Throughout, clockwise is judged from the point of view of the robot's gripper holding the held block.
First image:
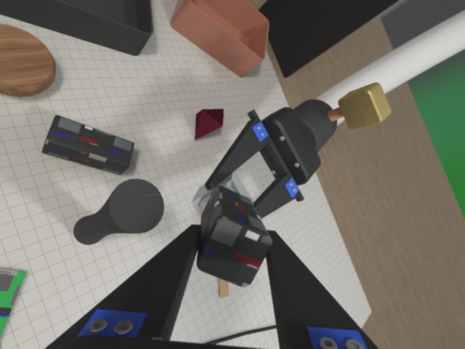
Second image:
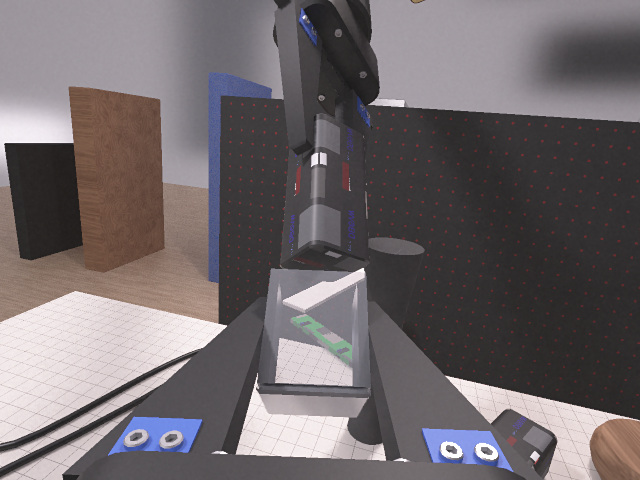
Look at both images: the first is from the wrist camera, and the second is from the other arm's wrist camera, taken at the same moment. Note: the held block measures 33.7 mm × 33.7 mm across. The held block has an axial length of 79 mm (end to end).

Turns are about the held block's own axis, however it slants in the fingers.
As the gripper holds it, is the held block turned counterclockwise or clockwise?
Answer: Clockwise
